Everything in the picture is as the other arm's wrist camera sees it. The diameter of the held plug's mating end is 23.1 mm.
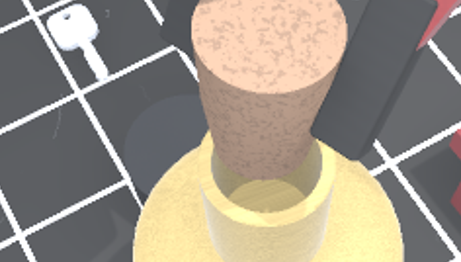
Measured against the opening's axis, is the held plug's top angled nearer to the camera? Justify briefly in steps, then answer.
Bottom at (262, 137)
30 mm back along its center line: (268, 39)
If it were straight, that would be at (260, 44)
The difference has a component of 5.5 px further from the camera
At about 5.21 px/mm, that's 5.5 / 5.21 = 1.1 mm
Its top leans asin(1.1 / 30) = 2° that way, so its bottom points nearer to the camera
Answer: no
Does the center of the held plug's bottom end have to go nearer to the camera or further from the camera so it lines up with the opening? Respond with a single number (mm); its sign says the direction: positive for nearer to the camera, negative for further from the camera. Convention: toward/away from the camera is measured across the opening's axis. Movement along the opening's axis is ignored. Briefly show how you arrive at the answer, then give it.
Bottom at (262, 137), opening at (266, 161)
Gap along the axis ≈ 12.4 mm
Pushed straight in, it lands at (262, 165)
Its miss has a component of 4.1 px nearer to the camera
Scale that way ≈ 4.22 px/mm
Offset = 4.1 / 4.22 = 1.0 mm
Answer: -1.0
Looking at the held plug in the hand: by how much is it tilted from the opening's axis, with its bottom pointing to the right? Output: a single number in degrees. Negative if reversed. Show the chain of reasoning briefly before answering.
Bottom at (262, 137)
30 mm back along its center line: (268, 39)
If it were straight, that would be at (260, 44)
The difference has a component of 8.4 px to the right
At about 6.27 px/mm, that's 8.4 / 6.27 = 1.3 mm
Its top leans asin(1.3 / 30) = 2° that way, so its bottom points to the left
Answer: -2
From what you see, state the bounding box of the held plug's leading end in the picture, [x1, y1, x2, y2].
[213, 95, 311, 180]
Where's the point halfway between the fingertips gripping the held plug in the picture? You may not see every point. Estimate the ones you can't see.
(261, 92)
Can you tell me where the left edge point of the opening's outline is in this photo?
(210, 162)
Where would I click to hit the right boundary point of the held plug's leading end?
(310, 137)
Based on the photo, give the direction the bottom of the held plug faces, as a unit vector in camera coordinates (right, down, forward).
[-0.02, 0.41, 0.91]
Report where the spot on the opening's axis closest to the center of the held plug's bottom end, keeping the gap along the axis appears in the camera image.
(266, 132)
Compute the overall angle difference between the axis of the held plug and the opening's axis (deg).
3
